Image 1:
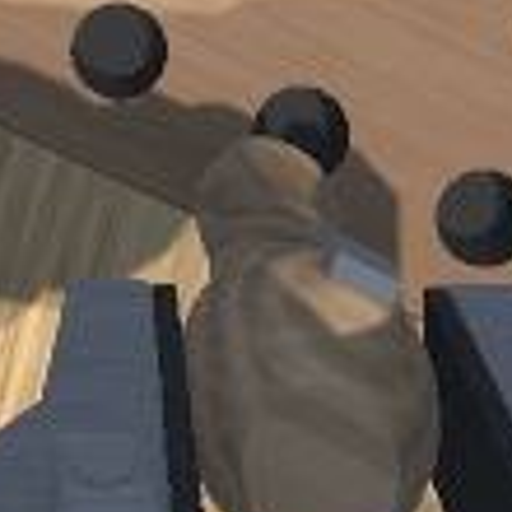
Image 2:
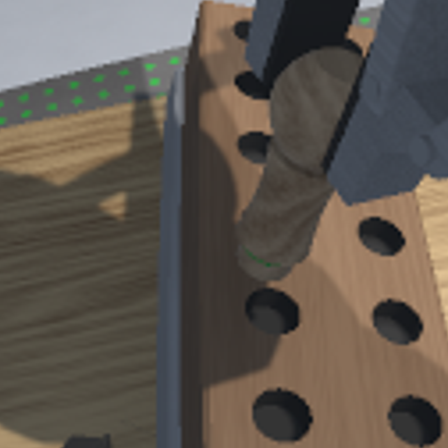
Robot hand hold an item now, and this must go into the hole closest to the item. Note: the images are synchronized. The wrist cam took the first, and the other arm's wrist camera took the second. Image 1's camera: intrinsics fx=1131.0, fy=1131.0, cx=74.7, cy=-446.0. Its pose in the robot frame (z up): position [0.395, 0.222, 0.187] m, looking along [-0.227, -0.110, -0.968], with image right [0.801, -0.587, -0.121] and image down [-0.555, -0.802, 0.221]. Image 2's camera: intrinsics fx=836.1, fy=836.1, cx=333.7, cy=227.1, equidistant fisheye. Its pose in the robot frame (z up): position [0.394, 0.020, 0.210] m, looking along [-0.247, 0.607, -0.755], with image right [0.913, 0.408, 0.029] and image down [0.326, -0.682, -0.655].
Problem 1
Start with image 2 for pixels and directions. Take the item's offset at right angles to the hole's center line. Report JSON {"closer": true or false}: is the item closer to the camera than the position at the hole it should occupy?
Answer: {"closer": false}
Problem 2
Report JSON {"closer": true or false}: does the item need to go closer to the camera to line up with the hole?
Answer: {"closer": true}
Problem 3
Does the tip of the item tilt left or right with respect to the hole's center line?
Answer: Left
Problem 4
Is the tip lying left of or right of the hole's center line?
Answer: Left
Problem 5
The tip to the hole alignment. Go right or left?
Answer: Right
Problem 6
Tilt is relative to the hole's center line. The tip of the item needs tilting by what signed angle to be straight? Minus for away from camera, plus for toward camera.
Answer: -6°
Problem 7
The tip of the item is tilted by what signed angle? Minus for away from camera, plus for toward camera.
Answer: +6°
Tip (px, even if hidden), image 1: [260, 186]
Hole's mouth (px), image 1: [301, 134]
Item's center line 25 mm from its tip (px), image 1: [281, 285]
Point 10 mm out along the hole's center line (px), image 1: [315, 171]
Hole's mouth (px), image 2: [273, 311]
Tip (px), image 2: [263, 261]
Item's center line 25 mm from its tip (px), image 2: [298, 181]
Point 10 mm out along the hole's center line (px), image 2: [283, 286]
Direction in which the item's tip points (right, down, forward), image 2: [-0.34, 0.71, 0.62]
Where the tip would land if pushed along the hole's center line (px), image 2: [253, 289]
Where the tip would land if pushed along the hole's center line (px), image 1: [248, 145]
